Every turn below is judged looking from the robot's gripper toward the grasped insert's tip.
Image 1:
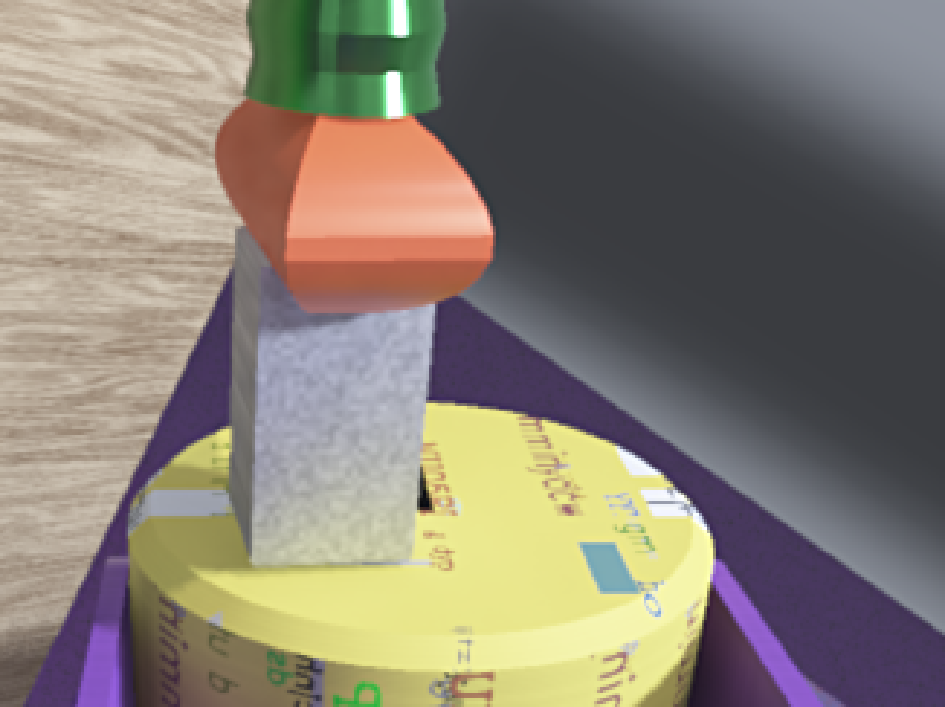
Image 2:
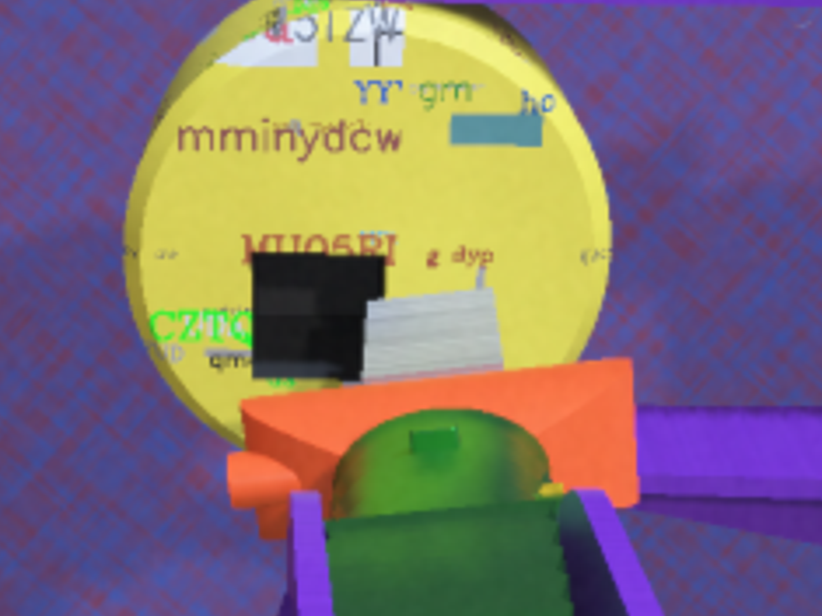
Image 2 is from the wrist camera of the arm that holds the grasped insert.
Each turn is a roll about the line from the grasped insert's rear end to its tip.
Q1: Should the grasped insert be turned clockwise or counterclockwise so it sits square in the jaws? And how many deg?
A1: clockwise, 8°
